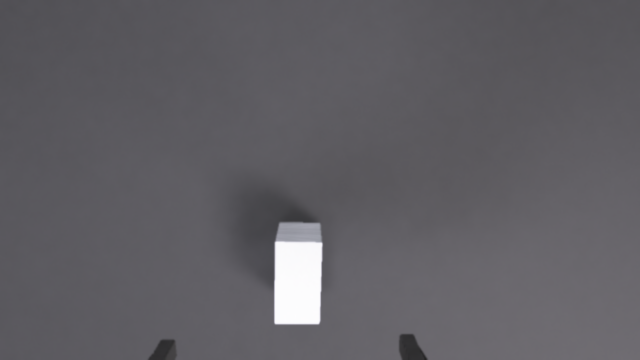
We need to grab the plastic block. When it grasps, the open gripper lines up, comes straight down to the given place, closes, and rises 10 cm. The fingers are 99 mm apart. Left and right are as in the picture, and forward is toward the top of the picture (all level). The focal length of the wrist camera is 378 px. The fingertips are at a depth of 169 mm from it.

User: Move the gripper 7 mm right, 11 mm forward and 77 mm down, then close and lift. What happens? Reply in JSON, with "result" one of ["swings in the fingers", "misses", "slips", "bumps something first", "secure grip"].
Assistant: {"result": "secure grip"}

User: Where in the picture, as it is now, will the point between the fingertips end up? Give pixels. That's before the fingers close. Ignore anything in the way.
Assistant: (305, 250)
